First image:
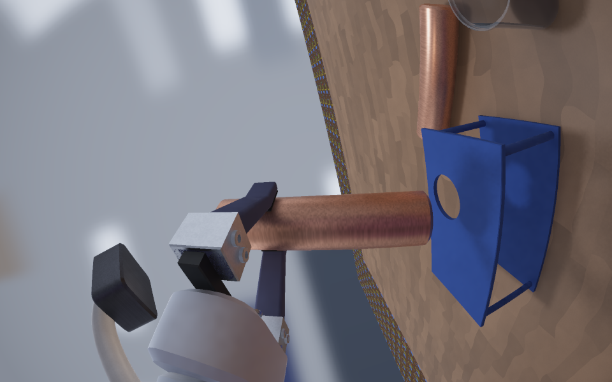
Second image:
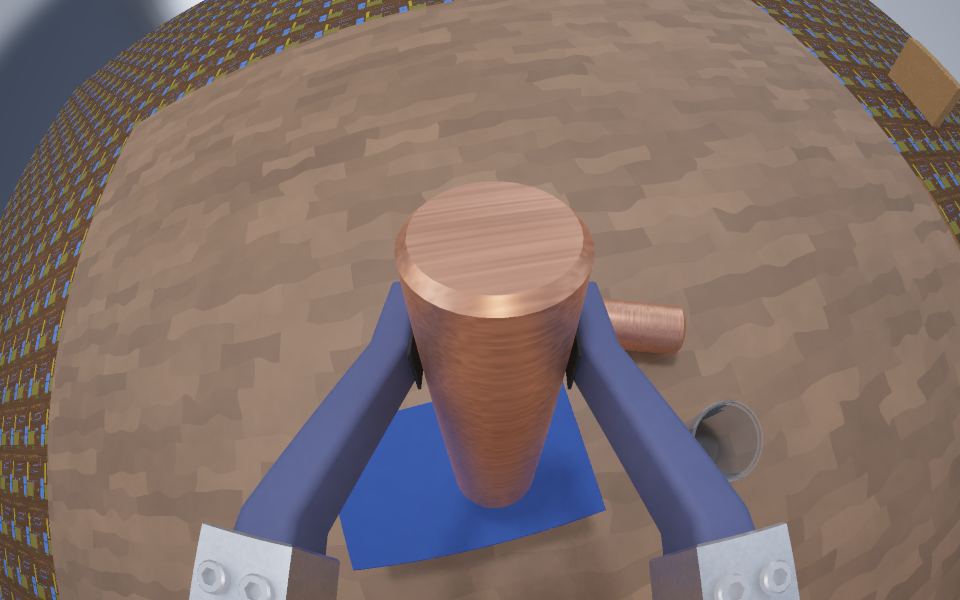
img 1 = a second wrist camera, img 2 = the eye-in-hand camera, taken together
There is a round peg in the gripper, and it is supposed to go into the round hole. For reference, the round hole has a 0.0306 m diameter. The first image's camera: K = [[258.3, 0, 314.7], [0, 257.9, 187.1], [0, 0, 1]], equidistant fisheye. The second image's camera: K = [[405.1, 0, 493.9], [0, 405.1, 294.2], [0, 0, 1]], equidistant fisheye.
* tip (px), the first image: [426, 217]
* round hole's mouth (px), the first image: [445, 197]
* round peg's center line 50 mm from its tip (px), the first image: [337, 222]
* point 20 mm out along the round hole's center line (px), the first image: [420, 206]
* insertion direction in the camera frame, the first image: [0.96, -0.27, 0.06]
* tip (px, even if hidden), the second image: [494, 472]
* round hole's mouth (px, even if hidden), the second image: [484, 437]
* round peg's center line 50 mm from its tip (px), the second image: [494, 421]
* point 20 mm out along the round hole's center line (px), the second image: [479, 433]
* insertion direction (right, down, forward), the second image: [0.08, 0.42, 0.90]
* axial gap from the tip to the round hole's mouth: 26 mm
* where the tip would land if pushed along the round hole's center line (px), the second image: [498, 472]
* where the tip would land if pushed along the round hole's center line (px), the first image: [462, 203]
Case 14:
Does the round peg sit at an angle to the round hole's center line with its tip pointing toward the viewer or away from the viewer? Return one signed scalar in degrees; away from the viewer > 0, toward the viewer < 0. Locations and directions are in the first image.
-8.3
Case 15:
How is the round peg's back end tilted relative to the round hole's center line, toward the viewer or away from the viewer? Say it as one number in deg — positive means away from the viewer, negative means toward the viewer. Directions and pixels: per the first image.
8.3
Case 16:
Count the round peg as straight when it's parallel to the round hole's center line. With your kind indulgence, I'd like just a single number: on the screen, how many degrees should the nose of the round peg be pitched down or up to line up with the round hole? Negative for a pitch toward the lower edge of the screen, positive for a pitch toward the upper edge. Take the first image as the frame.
+15.1°
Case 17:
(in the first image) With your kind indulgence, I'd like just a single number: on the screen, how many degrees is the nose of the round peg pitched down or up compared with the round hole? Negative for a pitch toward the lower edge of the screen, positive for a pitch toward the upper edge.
-15.1°
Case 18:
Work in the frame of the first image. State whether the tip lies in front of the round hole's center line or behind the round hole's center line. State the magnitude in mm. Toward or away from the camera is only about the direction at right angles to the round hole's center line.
in front, 16 mm
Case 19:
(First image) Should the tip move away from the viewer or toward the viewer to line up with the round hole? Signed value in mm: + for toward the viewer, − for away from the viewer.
-16
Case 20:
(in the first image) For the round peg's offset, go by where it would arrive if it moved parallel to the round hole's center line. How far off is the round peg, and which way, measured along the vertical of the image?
7 mm toward the bottom
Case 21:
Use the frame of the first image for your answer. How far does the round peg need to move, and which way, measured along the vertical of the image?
7 mm toward the top
